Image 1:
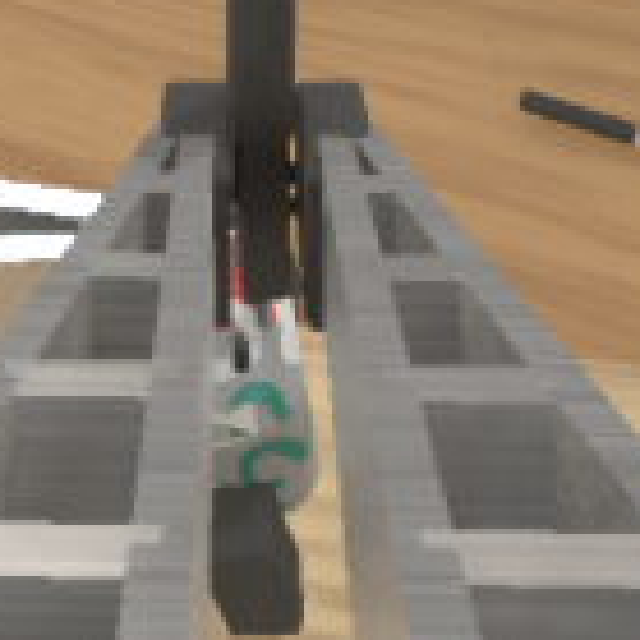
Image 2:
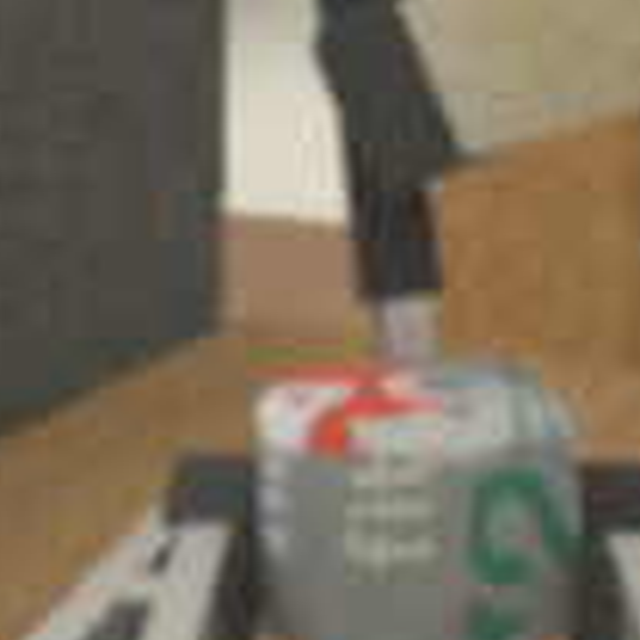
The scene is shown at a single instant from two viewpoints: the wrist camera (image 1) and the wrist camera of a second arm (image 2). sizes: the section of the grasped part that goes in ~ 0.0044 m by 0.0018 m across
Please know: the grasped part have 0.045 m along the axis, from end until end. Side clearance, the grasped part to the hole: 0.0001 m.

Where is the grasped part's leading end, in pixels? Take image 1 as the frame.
(261, 311)
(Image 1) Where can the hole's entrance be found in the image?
(239, 351)
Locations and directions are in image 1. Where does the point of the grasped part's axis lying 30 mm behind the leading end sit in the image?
(260, 81)
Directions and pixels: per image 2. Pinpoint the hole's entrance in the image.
(459, 376)
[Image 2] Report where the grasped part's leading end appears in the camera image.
(407, 361)
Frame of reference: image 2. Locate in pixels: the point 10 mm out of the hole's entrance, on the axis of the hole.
(457, 246)
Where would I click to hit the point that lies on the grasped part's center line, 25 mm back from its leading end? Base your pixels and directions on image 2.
(369, 46)
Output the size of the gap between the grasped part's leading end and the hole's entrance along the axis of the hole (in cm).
0.06 cm
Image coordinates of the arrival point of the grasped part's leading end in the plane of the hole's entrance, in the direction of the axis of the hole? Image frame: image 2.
(407, 369)
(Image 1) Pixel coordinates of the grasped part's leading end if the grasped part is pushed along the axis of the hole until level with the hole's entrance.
(262, 314)
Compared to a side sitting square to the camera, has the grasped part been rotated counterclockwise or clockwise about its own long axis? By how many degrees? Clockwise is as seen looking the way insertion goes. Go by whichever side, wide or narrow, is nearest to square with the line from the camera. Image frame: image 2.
Hard to tell from this view: probably between 16° clockwise and 35° counterclockwise. I'd look again from closer, or from another side.
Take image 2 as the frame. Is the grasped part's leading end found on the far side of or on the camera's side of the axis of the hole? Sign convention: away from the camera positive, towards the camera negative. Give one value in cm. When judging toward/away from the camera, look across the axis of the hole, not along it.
0.22
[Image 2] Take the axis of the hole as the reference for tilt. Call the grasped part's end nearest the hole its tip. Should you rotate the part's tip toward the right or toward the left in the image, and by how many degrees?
Toward the left, 7°
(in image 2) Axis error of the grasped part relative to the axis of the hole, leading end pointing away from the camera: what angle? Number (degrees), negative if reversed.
-7
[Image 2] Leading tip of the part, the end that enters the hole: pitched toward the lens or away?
Toward the lens
